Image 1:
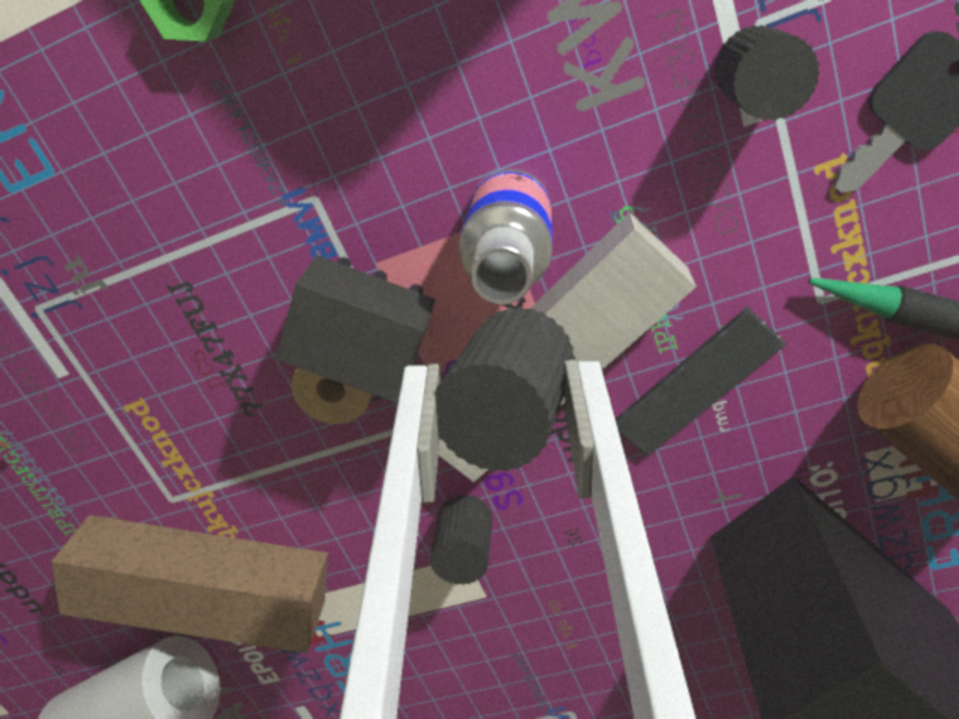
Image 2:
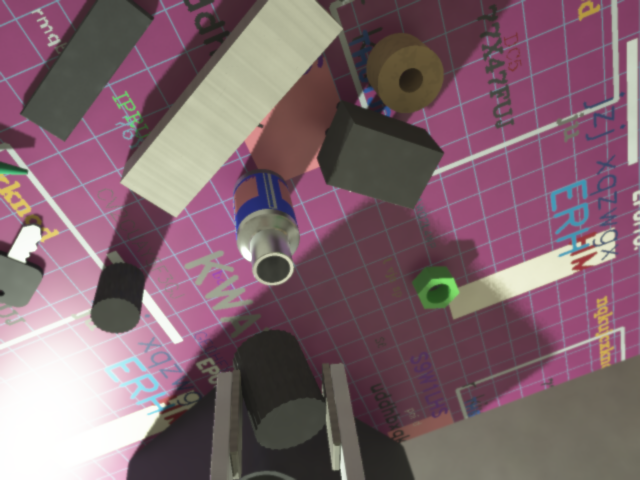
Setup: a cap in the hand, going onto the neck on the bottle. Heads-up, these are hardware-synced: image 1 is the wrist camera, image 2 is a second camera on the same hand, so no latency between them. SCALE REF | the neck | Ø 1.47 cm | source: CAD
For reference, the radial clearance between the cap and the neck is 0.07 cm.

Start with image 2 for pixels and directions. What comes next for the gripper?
Tilt the cap's back end 11 degrees to the left and 3 degrees nearer to the camera, pivoting on its leading end. Shift the cap 6.1 mm to the right and 0.5 mm further from the camera. Then guide it straight on.
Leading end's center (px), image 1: (522, 355)
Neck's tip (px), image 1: (501, 276)
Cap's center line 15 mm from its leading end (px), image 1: (504, 391)
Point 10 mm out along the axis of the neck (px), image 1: (499, 292)
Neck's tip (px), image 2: (273, 269)
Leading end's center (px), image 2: (266, 354)
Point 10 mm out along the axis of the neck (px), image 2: (276, 287)
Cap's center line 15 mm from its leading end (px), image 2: (281, 394)
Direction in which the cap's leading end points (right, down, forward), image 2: [-0.35, -0.56, 0.75]
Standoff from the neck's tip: 40.6 mm
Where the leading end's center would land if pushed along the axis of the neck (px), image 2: (255, 270)
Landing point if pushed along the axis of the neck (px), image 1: (527, 277)
